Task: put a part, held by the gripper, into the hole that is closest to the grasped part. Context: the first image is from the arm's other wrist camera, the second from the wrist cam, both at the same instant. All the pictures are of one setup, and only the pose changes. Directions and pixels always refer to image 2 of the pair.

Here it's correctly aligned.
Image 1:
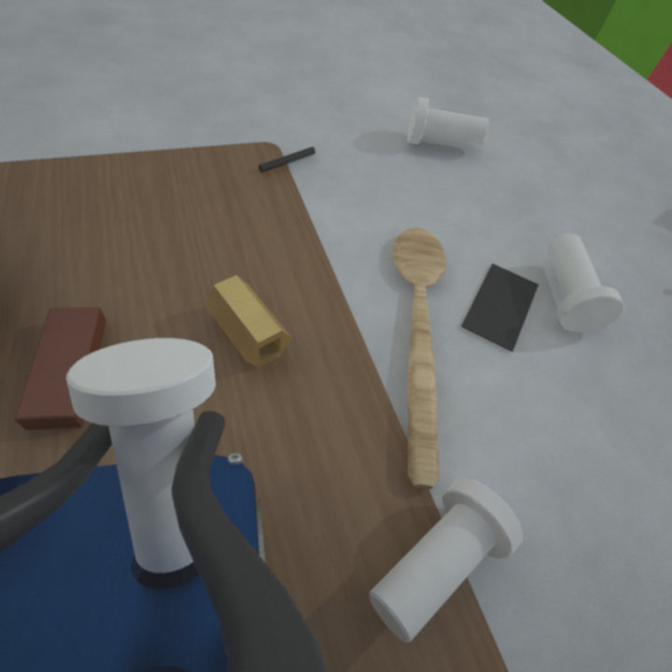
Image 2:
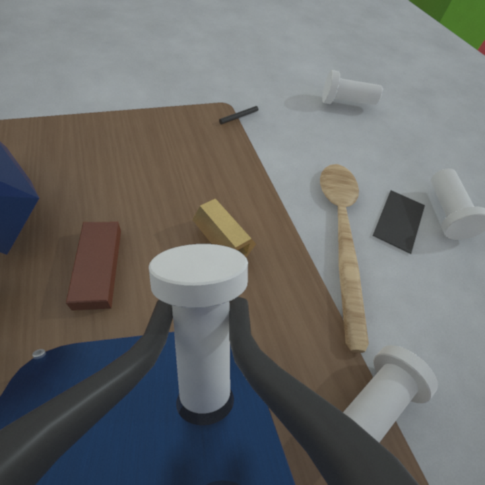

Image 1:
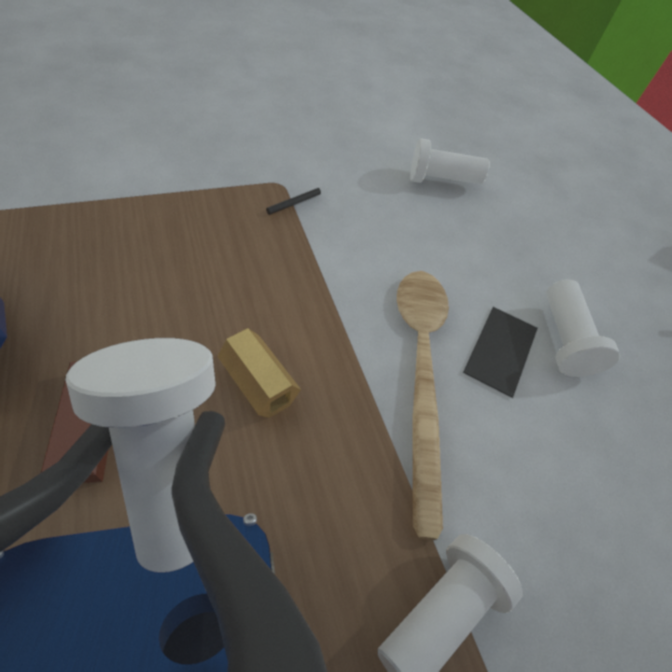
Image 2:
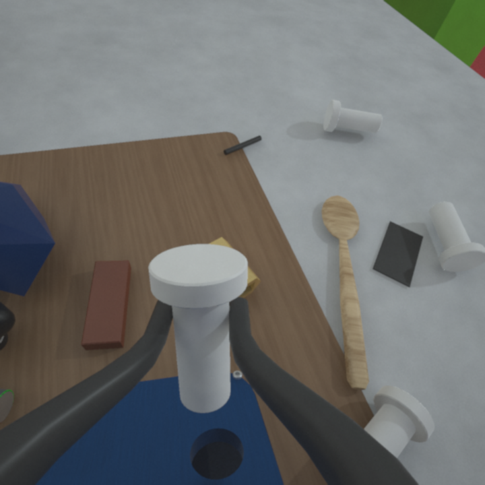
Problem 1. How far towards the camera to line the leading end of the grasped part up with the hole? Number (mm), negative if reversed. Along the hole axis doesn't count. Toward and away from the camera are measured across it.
1

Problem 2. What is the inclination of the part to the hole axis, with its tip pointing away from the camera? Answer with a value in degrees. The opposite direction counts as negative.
1

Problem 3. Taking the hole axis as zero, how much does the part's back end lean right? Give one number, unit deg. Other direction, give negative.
0

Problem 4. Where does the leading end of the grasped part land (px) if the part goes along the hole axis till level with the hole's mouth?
(207, 449)
